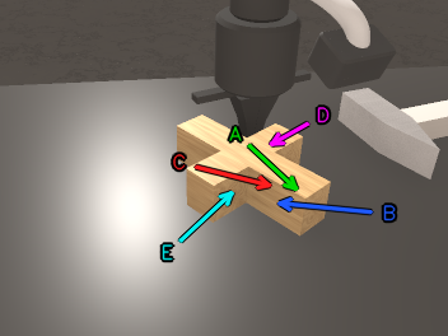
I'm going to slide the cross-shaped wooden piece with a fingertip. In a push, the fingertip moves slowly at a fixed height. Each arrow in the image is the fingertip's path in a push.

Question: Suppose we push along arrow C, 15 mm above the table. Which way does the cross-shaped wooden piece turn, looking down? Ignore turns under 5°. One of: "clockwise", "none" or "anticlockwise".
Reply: anticlockwise

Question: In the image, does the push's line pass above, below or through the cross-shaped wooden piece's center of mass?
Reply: Below it

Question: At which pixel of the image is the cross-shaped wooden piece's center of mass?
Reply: [246, 169]

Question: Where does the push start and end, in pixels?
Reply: From [196, 167] to [269, 185]
